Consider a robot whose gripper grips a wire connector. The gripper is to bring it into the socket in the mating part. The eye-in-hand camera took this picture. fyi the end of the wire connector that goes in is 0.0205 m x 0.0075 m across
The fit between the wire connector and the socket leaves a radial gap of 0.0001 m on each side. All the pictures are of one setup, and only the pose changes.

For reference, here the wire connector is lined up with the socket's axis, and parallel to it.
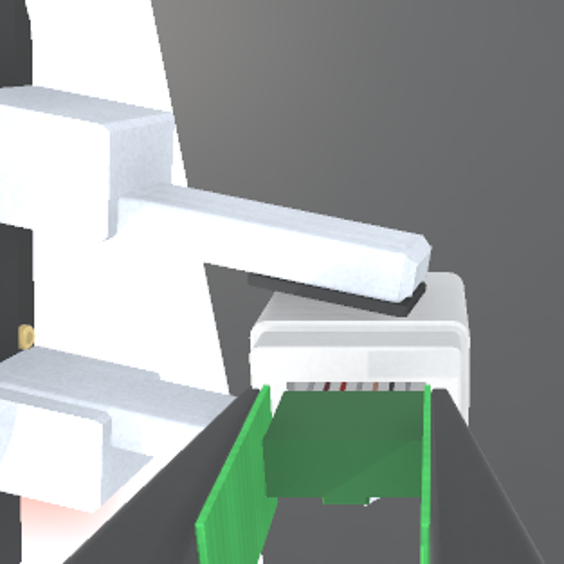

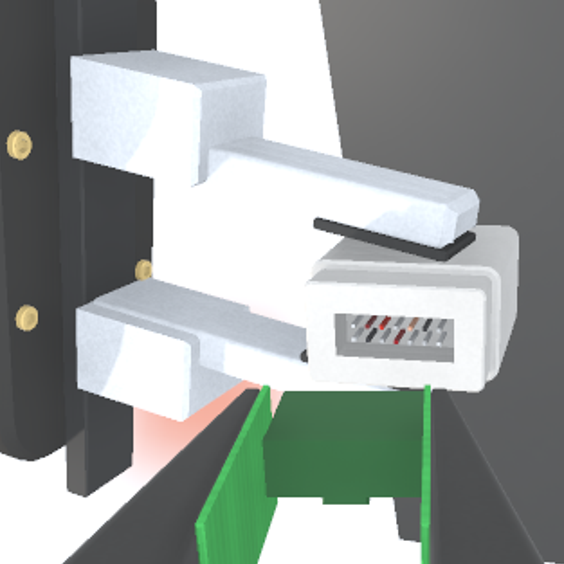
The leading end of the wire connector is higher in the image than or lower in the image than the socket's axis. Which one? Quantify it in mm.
lower, 3 mm
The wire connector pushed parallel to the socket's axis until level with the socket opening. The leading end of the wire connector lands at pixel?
[394, 354]

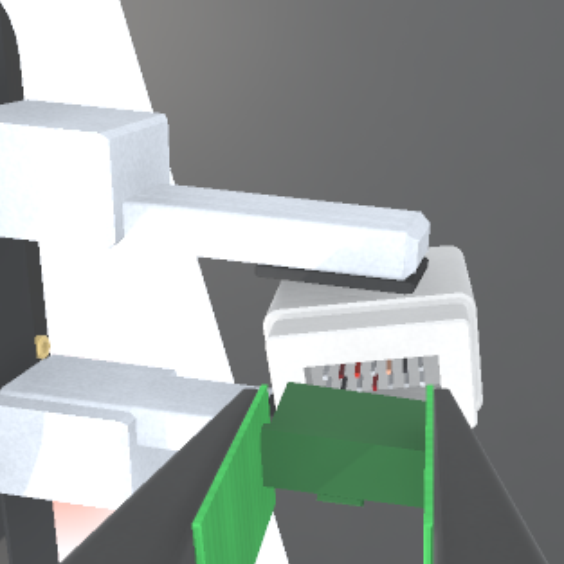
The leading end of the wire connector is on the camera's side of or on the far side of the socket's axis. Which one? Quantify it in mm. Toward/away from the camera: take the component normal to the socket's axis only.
far side, 2 mm
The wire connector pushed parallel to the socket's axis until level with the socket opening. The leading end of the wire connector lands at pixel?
[358, 392]

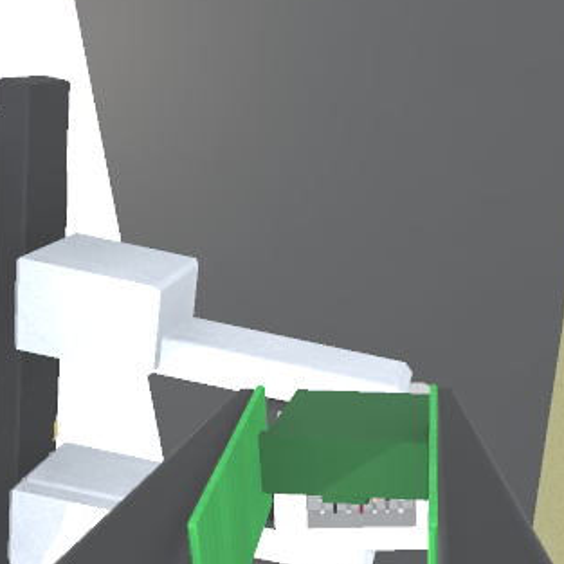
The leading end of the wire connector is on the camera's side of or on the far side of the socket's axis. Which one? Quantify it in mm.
camera's side, 31 mm
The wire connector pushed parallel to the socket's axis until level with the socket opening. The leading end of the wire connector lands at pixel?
[362, 350]

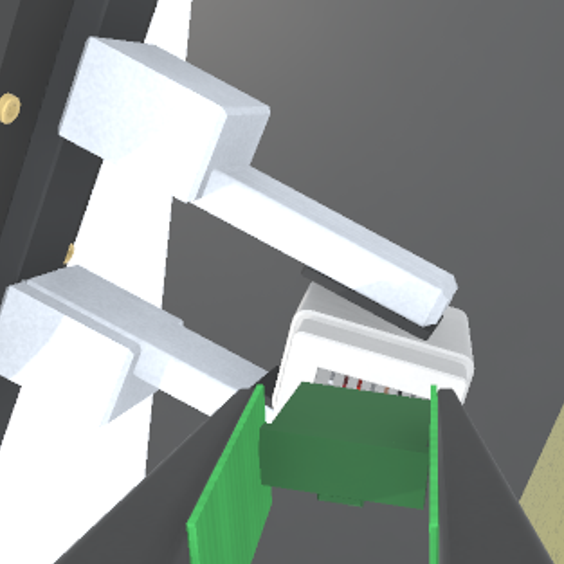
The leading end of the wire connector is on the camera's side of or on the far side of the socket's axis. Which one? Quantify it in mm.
camera's side, 8 mm
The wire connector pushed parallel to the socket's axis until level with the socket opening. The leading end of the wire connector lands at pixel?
[378, 359]
